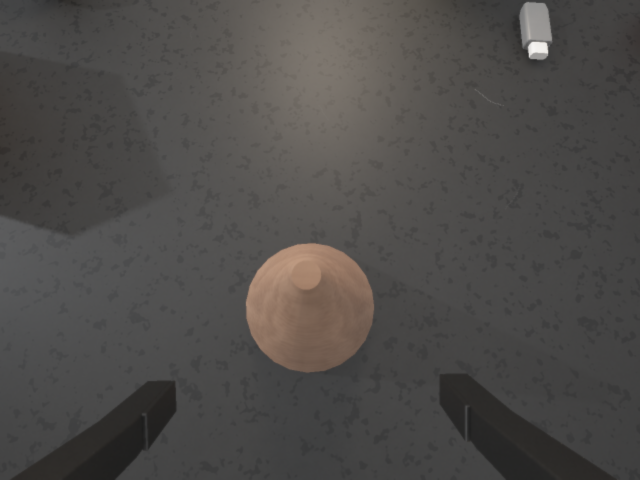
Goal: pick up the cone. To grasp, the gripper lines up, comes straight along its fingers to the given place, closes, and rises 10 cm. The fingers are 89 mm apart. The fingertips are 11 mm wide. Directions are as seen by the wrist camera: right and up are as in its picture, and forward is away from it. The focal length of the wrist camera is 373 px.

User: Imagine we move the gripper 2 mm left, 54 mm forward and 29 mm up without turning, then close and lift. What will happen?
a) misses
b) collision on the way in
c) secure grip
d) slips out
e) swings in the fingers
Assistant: c
